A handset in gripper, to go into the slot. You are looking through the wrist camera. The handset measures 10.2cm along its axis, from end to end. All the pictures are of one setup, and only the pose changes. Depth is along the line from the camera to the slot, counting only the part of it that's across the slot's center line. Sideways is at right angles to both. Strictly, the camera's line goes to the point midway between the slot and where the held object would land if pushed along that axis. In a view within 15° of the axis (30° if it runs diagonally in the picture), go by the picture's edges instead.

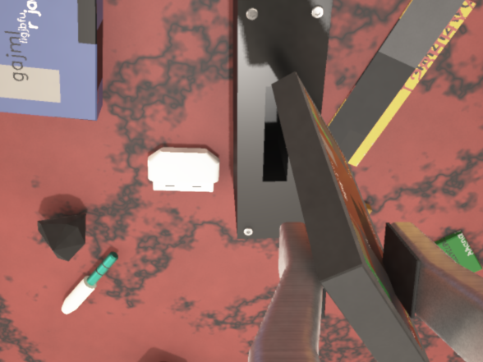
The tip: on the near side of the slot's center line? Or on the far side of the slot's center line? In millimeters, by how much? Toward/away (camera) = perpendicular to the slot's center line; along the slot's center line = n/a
near side, 9.4 mm

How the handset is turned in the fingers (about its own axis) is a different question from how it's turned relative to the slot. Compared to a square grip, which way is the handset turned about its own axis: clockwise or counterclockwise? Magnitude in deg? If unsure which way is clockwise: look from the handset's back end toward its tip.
counterclockwise, 32.0°

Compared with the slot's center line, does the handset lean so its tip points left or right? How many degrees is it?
0.0°

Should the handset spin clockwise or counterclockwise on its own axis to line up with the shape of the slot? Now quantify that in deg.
clockwise, 30.3°

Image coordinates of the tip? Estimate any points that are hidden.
(310, 123)

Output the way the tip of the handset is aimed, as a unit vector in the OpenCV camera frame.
[0.00, -0.52, 0.85]

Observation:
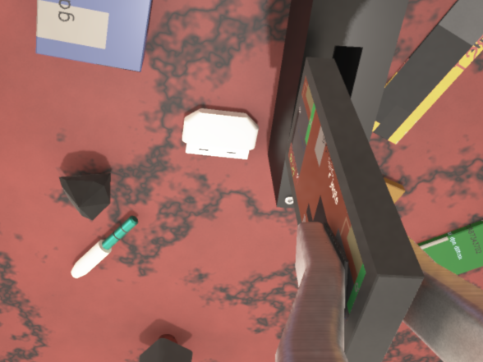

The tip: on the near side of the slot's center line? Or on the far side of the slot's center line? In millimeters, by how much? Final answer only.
near side, 7.2 mm

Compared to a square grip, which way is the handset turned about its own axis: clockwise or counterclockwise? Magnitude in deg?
clockwise, 4.4°

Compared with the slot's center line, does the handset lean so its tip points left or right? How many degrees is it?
right, 1.5°

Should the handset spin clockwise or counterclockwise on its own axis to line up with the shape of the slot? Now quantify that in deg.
counterclockwise, 0.9°

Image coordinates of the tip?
(307, 111)

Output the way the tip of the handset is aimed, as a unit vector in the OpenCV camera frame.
[0.00, -0.59, 0.81]

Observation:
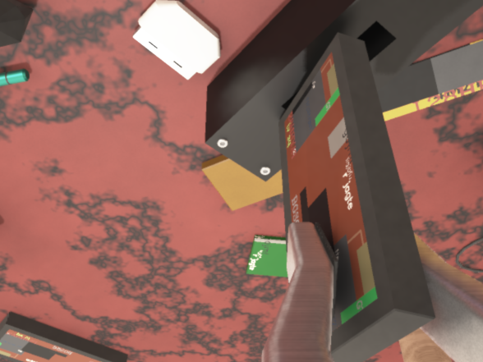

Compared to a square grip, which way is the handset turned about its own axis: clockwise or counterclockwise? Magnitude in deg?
clockwise, 19.3°

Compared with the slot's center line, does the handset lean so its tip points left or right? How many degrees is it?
right, 4.5°

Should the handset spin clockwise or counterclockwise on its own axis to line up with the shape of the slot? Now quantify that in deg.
clockwise, 19.2°

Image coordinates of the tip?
(317, 84)

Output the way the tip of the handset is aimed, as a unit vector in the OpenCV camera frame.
[0.05, -0.73, 0.68]

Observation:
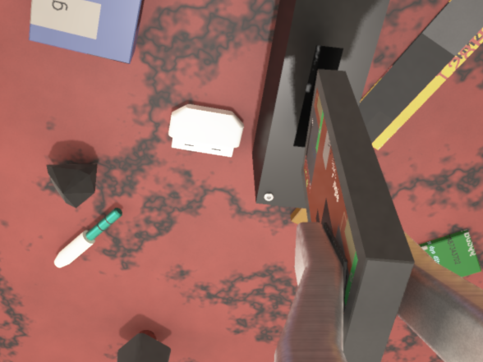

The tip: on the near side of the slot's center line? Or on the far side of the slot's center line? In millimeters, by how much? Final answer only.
far side, 2.2 mm

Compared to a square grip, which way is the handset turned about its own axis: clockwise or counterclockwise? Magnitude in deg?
clockwise, 2.1°

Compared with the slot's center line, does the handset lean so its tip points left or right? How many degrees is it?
right, 2.4°

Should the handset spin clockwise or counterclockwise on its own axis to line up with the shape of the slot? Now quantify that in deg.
clockwise, 3.9°

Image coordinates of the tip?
(321, 124)

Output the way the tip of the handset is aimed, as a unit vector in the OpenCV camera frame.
[0.08, -0.52, 0.85]
